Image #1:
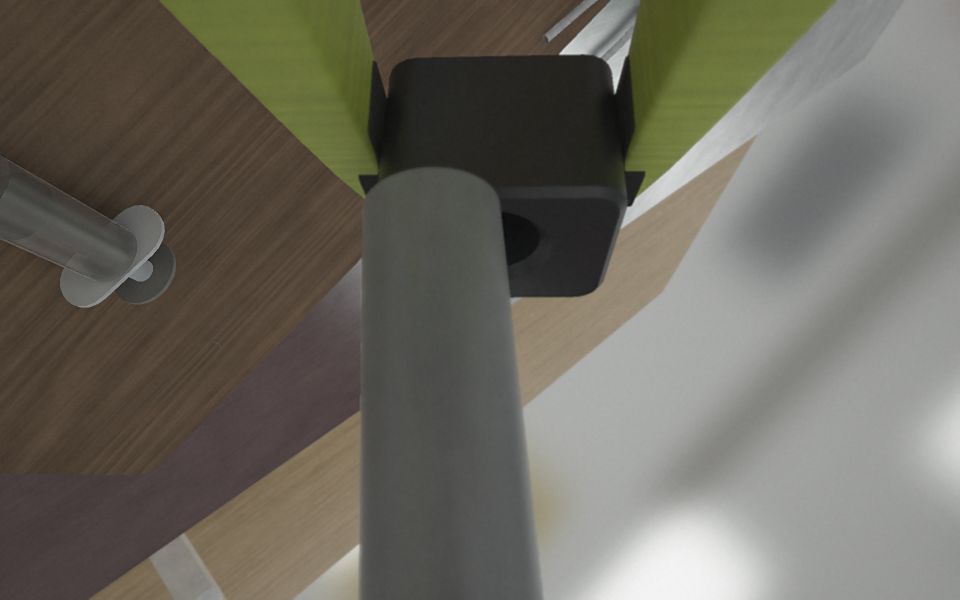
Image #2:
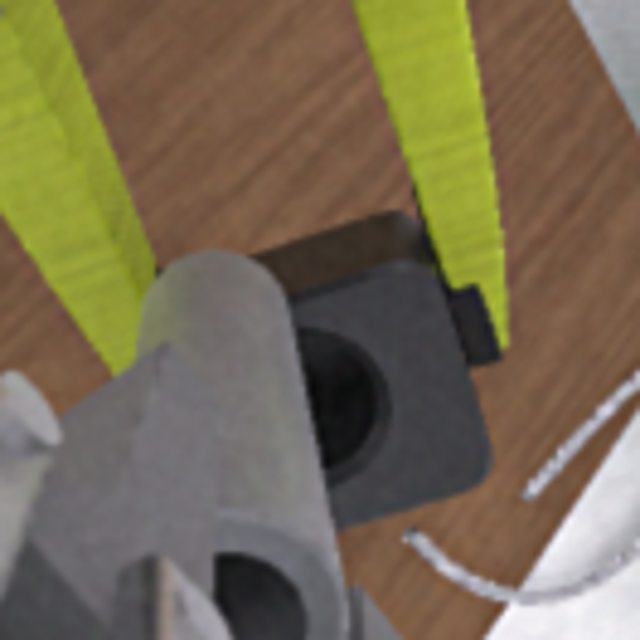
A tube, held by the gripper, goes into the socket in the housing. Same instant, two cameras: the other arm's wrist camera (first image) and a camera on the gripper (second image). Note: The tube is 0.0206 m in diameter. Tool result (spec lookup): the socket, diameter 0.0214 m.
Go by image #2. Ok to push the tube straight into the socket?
No. Tilt the tube's back end 5° to the left and 2° further from the camera, pivoting on its leading end. Shift the tube 1.39 cm to the right and 1.30 cm further from the camera. Then push it straight in.

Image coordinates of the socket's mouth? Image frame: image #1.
[480, 249]

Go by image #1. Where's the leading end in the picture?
[431, 211]

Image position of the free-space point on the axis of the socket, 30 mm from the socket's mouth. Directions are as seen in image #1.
[479, 413]

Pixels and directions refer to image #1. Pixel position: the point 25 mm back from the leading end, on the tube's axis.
[439, 367]

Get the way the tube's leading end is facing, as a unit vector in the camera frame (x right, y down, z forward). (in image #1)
[-0.08, -0.89, 0.44]

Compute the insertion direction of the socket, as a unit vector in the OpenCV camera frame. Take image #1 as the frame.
[0.01, -0.90, 0.44]

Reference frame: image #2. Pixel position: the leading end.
[214, 322]

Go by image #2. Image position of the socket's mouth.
[303, 411]

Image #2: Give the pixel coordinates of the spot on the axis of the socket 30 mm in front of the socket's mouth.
[300, 504]

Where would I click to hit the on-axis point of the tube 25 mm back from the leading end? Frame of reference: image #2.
[216, 383]

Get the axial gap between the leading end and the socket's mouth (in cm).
0.38

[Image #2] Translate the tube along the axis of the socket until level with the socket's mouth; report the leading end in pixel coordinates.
[216, 314]

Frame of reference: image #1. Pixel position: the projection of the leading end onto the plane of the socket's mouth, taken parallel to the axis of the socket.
[432, 190]

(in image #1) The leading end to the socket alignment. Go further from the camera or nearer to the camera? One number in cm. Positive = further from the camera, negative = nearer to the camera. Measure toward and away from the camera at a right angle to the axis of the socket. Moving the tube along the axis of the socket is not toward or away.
1.72

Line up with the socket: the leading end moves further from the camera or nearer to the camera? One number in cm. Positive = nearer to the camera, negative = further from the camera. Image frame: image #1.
-1.72
